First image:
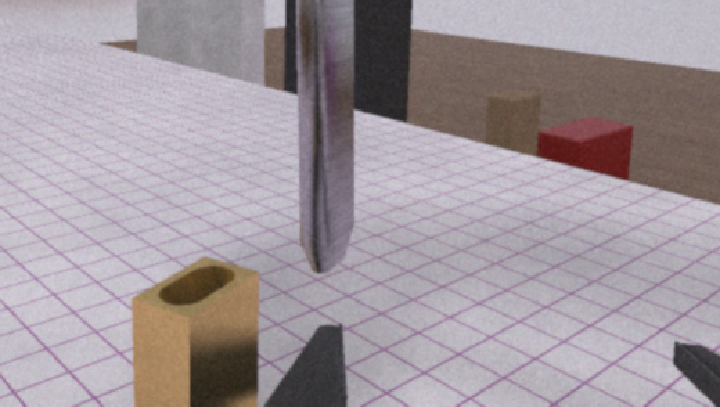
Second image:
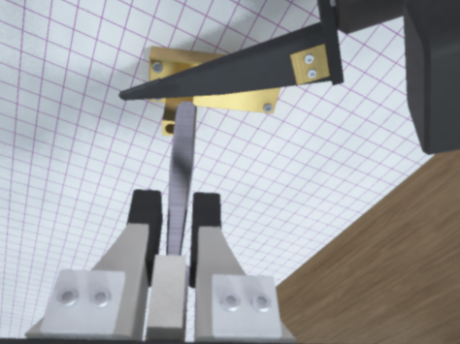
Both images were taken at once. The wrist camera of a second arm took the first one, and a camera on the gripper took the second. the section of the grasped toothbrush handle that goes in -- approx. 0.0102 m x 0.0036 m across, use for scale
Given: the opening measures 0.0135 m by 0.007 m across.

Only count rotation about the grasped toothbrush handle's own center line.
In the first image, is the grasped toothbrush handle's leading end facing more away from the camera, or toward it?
away

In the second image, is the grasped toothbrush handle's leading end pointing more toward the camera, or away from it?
away
